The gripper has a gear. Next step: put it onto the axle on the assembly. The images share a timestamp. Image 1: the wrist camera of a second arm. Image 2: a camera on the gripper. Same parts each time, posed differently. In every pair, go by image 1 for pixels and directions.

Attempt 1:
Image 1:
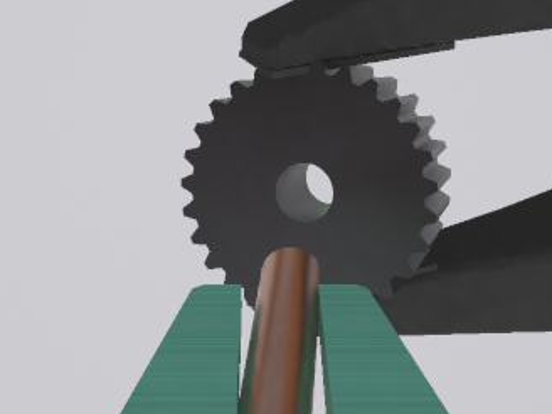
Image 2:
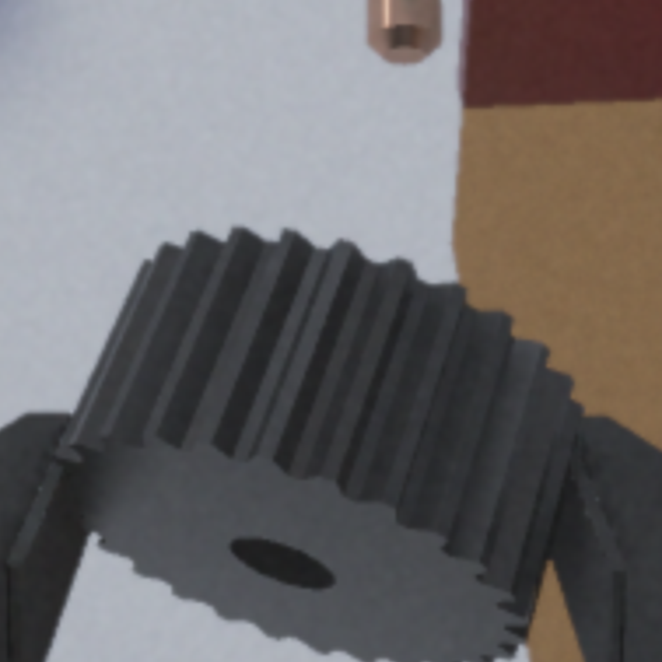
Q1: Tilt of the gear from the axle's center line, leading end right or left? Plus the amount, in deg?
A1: left, 14°
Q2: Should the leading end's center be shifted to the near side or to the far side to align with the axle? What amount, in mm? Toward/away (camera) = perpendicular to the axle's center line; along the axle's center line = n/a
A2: near side, 5.0 mm
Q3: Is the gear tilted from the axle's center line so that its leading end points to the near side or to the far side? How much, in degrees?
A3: near side, 17°
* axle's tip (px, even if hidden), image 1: [292, 266]
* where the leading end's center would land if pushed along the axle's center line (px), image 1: [292, 298]

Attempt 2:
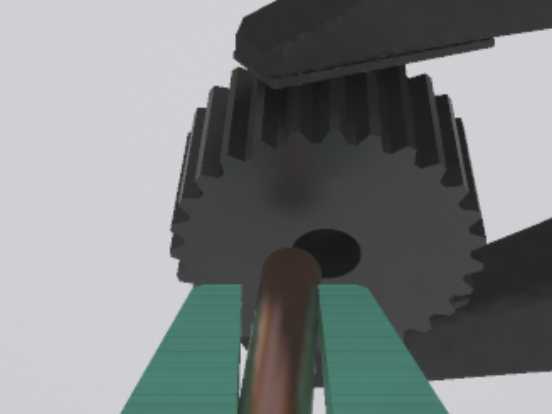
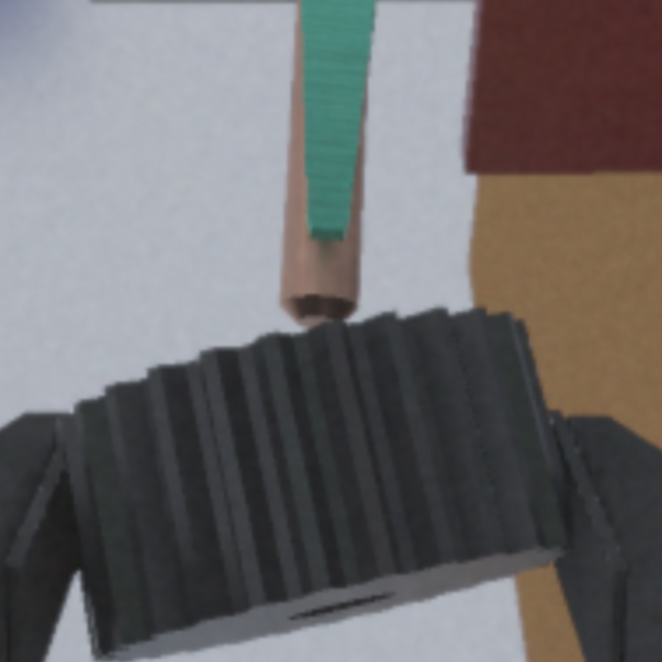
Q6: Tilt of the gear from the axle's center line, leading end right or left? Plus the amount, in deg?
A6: right, 3°
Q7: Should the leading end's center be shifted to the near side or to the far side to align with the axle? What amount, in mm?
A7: near side, 1.7 mm
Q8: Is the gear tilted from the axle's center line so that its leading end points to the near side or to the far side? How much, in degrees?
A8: far side, 15°
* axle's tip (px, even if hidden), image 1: [292, 266]
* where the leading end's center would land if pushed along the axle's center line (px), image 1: [324, 280]

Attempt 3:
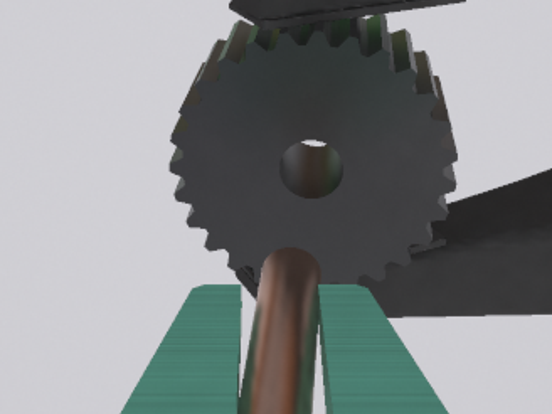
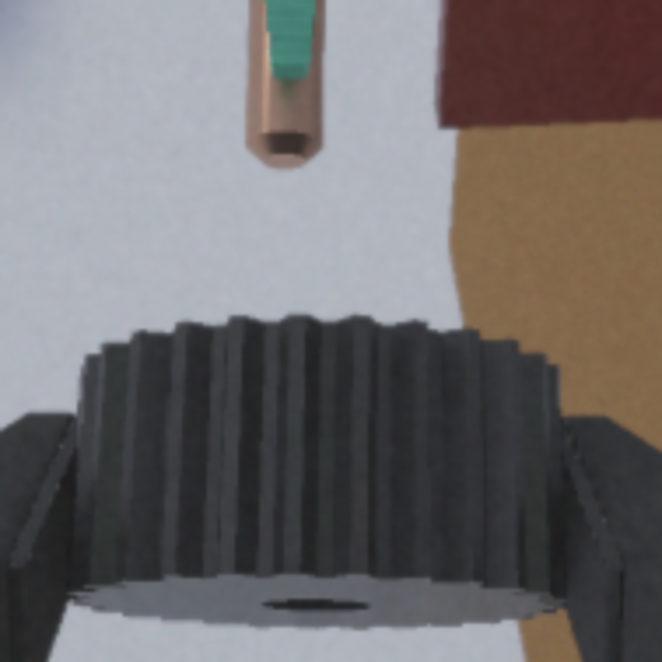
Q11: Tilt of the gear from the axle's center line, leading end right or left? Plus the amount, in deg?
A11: 0°
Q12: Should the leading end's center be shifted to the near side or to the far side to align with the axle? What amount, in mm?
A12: far side, 4.0 mm
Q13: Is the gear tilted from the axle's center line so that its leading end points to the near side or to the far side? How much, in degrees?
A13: 0°
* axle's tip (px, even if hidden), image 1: [292, 266]
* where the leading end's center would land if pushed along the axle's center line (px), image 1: [303, 241]

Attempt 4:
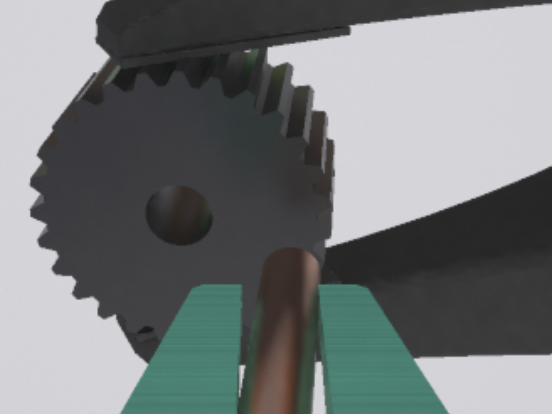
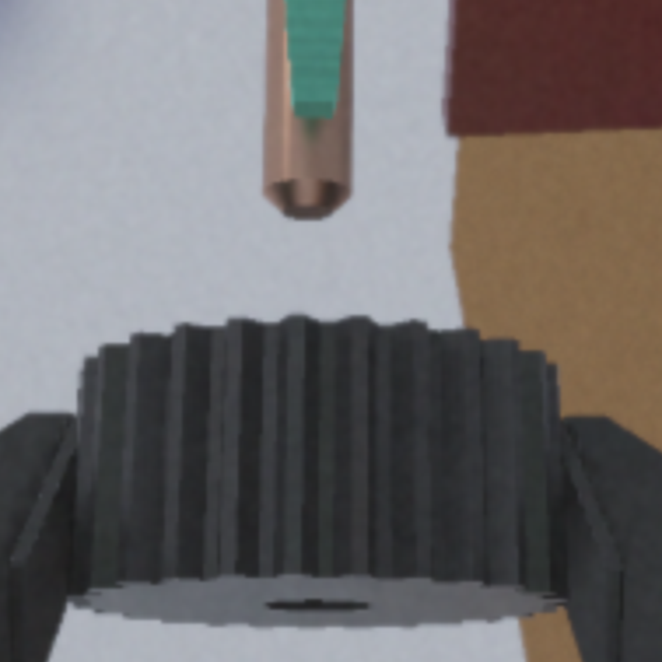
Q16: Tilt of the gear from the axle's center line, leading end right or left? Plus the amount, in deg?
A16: 0°
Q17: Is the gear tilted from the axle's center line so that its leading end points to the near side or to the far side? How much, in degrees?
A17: 0°
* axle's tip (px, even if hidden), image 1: [292, 266]
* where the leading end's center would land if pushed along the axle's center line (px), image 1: [165, 252]

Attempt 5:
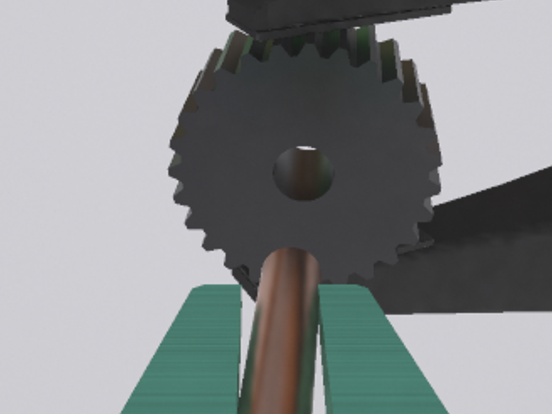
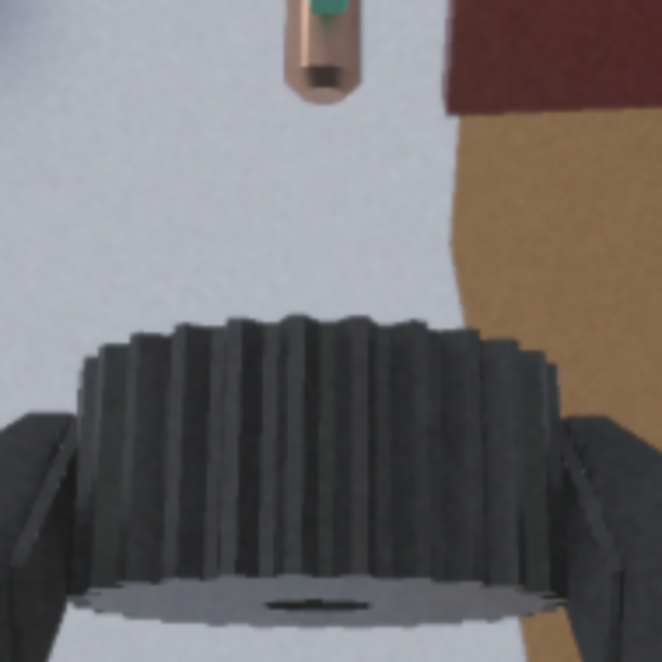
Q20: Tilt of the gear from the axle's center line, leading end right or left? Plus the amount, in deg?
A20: 0°
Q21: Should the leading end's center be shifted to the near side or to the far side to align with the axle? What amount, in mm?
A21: 0.0 mm
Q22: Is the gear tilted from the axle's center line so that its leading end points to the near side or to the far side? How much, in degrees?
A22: 0°
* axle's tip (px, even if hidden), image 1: [292, 266]
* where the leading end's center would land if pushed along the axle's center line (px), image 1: [292, 266]
